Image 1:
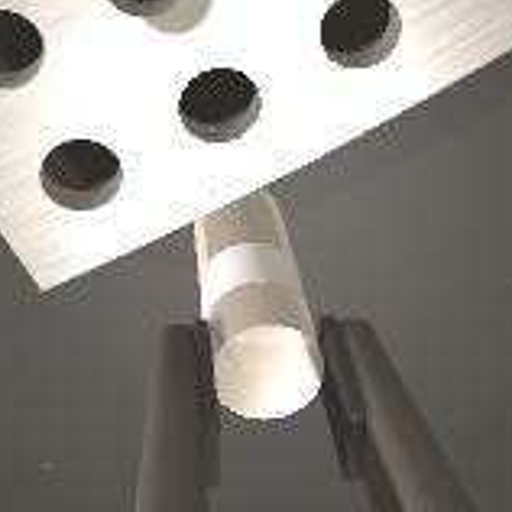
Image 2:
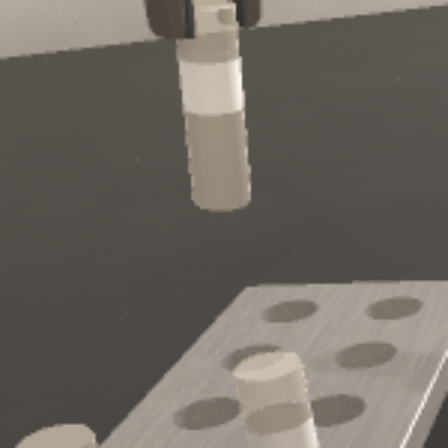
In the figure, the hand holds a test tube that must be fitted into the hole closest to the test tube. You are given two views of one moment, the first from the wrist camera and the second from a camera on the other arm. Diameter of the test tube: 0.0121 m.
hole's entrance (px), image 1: [220, 106]
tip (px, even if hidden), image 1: [237, 219]
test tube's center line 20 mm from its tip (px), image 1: [249, 281]
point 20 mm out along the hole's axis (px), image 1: [234, 158]
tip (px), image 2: [222, 202]
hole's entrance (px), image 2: [252, 357]
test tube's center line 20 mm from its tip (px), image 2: [214, 113]
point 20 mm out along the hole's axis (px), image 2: [235, 277]
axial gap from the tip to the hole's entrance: 0.037 m
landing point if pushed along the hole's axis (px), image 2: [254, 354]
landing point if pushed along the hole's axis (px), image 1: [210, 112]
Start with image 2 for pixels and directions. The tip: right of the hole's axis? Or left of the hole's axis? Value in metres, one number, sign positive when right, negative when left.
0.001
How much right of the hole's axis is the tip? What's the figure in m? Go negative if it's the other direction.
0.001
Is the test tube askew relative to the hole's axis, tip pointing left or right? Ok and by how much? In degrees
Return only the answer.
6° left
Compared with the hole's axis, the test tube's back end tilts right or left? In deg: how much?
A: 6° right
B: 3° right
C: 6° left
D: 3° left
A
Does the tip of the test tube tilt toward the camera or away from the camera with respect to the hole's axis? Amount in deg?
3° away
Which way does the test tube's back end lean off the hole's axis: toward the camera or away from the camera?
toward
